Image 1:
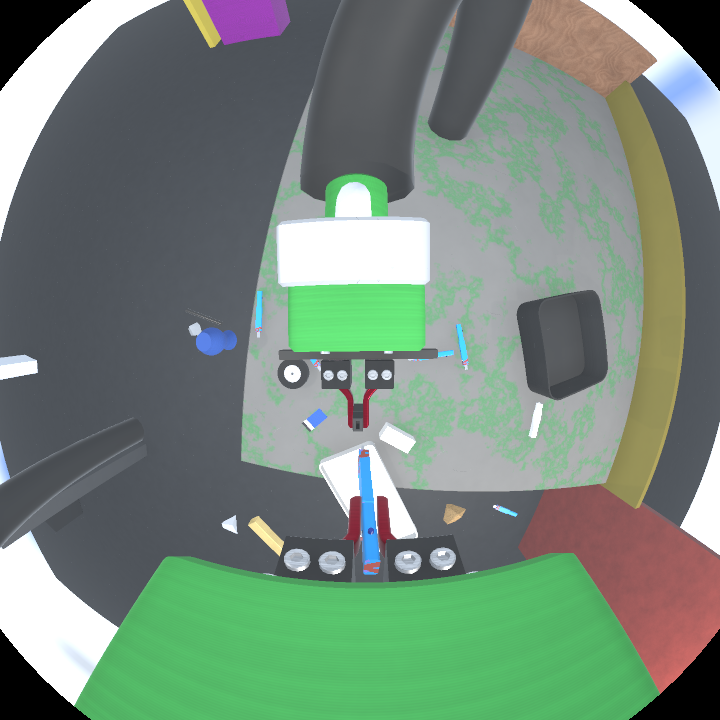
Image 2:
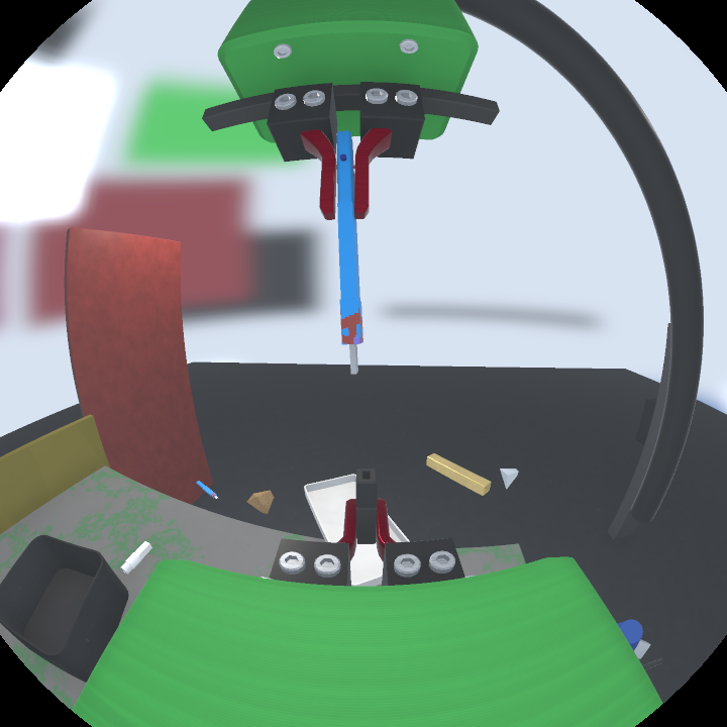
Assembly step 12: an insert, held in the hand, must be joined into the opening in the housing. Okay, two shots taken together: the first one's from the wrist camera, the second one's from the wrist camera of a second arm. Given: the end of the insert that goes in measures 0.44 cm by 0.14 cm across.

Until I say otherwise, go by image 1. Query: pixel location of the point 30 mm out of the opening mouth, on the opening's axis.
[356, 452]
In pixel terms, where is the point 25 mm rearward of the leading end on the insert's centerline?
[364, 479]
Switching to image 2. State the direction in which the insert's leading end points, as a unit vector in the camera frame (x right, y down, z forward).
[0.05, 0.99, 0.12]
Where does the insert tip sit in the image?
[354, 372]
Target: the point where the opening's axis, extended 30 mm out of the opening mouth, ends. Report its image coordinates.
[366, 371]
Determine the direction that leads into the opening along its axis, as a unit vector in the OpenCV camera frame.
[0.00, 1.00, 0.09]
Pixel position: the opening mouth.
[366, 474]
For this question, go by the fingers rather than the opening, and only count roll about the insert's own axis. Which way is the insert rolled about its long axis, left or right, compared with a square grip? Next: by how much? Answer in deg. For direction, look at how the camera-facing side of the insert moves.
Unclear from this view: somewhere between 18° left and 10° right. I'd look again from closer, or from another side.
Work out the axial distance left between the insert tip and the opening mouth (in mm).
30
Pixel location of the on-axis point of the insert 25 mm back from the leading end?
[350, 275]
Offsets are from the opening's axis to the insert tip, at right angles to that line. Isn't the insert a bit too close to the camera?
Yes
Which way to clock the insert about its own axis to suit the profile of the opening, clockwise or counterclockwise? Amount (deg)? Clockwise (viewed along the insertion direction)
Hard to tell from this view: somewhere between 1° clockwise and 27° counterclockwise. I'd look again from closer, or from another side.
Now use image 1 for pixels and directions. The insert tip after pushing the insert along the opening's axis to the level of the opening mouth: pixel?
[363, 422]
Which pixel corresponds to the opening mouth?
[357, 425]
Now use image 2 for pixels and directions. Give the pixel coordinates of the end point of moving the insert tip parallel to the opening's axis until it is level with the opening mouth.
[355, 477]
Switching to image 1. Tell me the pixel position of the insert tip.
[362, 449]
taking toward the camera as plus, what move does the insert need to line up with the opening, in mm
-2 mm
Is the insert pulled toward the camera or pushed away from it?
pulled
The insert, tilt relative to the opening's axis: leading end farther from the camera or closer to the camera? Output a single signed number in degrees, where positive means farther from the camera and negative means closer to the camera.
+2
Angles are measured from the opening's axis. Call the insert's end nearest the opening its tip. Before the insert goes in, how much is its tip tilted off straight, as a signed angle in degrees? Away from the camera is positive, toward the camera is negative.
+2°
